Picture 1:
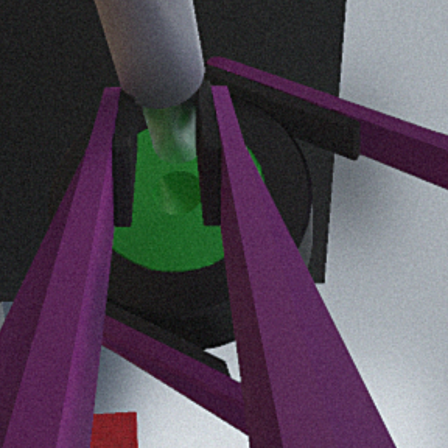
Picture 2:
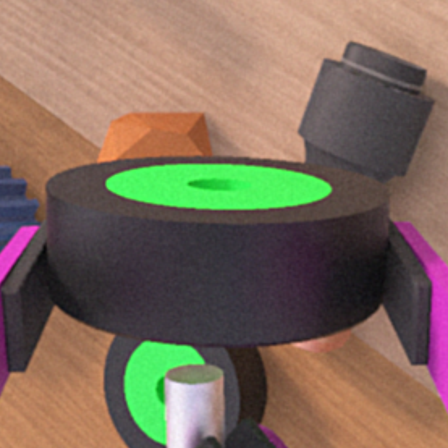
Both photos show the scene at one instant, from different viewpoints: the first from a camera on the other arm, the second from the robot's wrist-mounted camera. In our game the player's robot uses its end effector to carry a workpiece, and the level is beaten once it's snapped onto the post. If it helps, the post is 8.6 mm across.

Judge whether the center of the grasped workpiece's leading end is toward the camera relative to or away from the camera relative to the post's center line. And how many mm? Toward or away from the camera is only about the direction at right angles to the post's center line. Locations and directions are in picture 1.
Toward, 2.7 mm

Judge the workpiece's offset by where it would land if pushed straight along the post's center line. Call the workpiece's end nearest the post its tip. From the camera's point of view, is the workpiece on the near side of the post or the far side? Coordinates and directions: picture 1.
The near side.

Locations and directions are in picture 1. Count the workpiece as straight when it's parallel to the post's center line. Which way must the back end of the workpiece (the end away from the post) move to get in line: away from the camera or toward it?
Away from the camera

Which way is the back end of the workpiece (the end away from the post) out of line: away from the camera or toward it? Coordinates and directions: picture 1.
Toward it

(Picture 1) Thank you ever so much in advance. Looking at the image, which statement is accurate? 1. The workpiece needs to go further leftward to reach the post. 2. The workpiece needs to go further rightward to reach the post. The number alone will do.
2

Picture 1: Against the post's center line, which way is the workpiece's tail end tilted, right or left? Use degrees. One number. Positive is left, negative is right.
1.0

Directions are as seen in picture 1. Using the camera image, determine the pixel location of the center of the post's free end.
(178, 141)

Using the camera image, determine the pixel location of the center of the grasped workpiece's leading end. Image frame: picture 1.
(178, 192)

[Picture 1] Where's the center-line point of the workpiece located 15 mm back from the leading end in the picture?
(187, 232)

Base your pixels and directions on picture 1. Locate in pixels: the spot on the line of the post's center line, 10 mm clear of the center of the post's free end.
(185, 170)

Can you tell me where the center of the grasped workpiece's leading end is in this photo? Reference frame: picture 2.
(216, 292)

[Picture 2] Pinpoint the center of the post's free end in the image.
(194, 373)

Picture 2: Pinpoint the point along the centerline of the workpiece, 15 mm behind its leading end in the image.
(218, 189)

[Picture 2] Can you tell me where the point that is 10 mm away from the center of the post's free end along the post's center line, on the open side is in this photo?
(192, 308)

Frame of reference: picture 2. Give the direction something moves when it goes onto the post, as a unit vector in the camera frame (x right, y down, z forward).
[0.01, 0.96, 0.27]

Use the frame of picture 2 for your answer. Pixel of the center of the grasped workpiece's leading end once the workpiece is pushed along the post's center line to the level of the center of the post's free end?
(217, 373)

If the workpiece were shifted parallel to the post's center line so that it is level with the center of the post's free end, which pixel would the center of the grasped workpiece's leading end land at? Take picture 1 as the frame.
(169, 158)
